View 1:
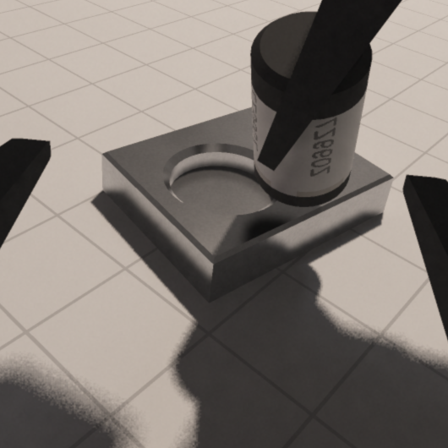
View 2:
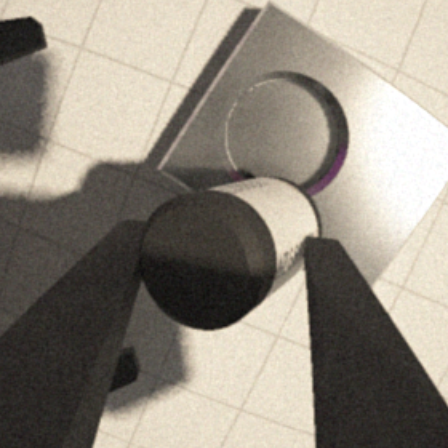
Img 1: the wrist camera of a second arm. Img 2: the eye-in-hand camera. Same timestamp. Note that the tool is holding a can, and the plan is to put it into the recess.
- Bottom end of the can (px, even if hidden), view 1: (301, 170)
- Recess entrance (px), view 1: (224, 176)
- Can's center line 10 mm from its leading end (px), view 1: (303, 148)
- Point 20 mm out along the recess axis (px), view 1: (230, 116)
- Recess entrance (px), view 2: (283, 137)
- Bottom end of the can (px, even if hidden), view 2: (275, 226)
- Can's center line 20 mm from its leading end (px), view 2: (245, 240)
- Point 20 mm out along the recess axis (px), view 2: (289, 140)
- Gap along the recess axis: 10.3 mm
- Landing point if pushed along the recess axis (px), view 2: (273, 218)
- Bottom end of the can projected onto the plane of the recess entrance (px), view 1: (295, 201)
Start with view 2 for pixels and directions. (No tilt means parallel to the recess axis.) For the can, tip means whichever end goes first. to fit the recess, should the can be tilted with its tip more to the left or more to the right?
left
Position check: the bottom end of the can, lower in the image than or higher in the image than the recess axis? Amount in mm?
21.9 mm lower
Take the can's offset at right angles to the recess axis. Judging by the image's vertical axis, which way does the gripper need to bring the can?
Up
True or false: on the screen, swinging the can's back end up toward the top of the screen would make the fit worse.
True
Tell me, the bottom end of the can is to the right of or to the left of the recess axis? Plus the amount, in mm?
2.5 mm left
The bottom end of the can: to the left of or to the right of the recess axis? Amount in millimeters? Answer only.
2.5 mm left
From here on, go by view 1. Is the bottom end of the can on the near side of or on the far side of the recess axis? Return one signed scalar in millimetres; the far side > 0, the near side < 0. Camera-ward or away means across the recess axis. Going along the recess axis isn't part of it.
-6.5
